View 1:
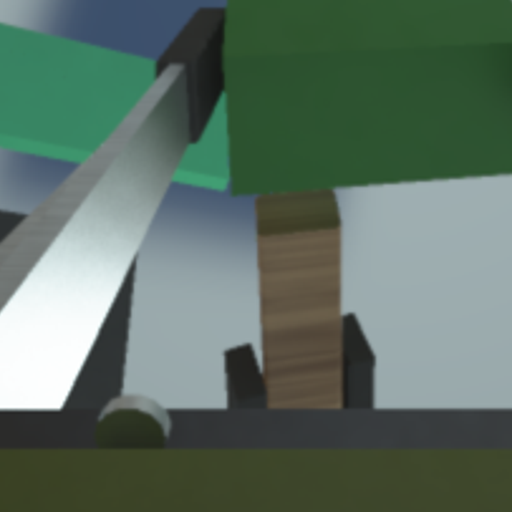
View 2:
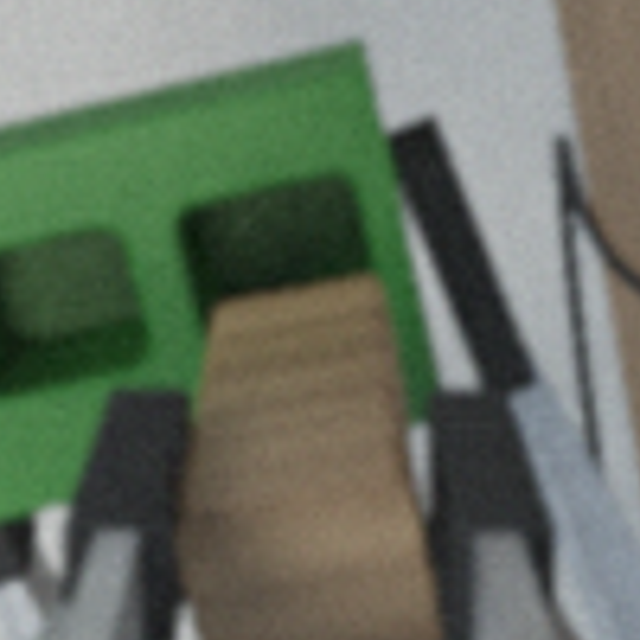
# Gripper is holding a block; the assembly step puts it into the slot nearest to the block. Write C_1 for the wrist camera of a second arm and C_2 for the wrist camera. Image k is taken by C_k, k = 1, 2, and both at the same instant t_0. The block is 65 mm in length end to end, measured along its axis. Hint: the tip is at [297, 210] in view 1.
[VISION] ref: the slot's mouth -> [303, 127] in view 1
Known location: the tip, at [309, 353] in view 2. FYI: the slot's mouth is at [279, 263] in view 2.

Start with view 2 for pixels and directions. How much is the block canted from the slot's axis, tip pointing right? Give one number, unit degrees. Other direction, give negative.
0
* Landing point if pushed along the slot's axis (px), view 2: [309, 314]
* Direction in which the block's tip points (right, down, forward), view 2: [0.02, -0.25, 0.97]
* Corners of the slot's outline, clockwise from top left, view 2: [171, 212], [352, 169], [386, 313], [208, 354]
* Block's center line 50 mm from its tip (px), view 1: [301, 380]
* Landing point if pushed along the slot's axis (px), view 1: [296, 145]
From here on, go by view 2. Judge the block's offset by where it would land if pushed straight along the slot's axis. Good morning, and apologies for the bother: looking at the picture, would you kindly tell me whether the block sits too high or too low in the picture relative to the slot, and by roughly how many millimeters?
Too low, by 5.9 mm
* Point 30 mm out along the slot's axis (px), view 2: [274, 329]
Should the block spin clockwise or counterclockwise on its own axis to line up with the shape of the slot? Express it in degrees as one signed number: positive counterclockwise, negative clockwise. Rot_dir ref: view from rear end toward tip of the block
2
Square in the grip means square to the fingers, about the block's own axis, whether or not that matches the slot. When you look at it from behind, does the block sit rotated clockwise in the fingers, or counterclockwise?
counterclockwise
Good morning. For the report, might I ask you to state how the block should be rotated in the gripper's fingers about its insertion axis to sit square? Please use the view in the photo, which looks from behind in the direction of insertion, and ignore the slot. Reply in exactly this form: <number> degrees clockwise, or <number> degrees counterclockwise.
12 degrees clockwise
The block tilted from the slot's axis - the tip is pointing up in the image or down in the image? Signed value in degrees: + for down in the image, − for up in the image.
0
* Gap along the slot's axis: 16.8 mm
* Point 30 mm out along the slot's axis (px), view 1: [305, 238]
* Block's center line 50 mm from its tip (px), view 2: [308, 516]
